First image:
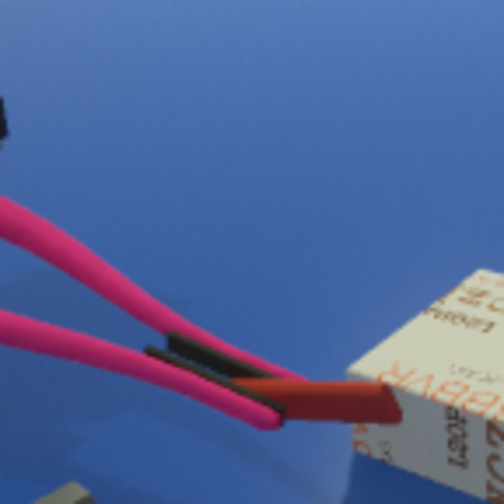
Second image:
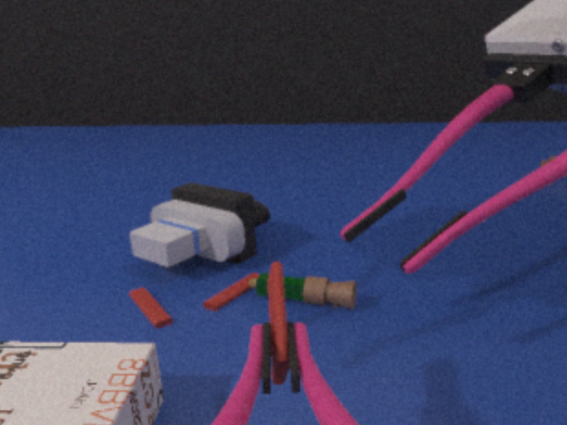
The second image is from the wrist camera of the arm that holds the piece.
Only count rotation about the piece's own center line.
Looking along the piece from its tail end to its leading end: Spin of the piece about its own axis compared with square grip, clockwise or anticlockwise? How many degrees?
clockwise, 13°
